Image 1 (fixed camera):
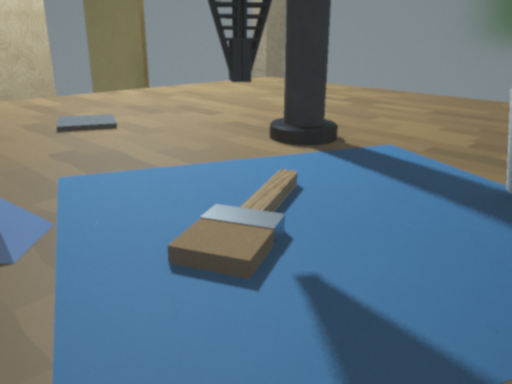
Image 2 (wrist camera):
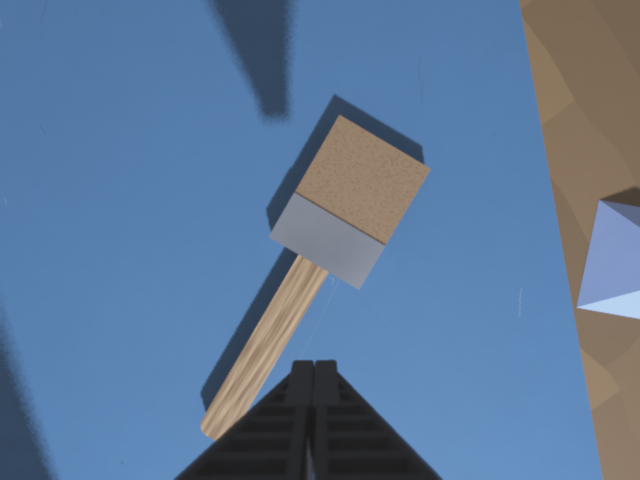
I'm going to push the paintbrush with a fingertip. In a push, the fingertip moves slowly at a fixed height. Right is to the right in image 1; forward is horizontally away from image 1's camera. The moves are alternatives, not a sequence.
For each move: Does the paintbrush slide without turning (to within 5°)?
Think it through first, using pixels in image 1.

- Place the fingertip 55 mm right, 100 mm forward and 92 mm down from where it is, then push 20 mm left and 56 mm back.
Center of mass: [248, 218]
Path: [298, 165] to [281, 182]
The line of the push goes through the center of mass.
That leaves almost no lever to turn it.
Answer: Yes.

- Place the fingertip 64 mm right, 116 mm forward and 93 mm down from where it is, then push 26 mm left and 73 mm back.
Center of mass: [248, 218]
Path: [305, 161] to [284, 184]
Looking along the push, its line passes 4 mm left of the center of mass.
That leaves almost no lever to turn it.
Answer: Yes.

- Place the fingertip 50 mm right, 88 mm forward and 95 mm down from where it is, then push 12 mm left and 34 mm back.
Center of mass: [248, 218]
Path: [294, 171] to [283, 182]
The line of the push goes through the center of mass.
That leaves almost no lever to turn it.
Answer: Yes.

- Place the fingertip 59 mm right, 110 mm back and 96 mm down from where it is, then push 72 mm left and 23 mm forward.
Center of mass: [248, 218]
Path: [337, 277] to [214, 257]
Looking along the push, its line passes 58 mm left of the center of mass.
Pushing on the left turns it clockwise.
Answer: No.

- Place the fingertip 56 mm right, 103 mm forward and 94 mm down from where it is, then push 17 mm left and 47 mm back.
Center of mass: [248, 218]
Path: [298, 165] to [284, 180]
The line of the push goes through the center of mass.
That leaves almost no lever to turn it.
Answer: Yes.
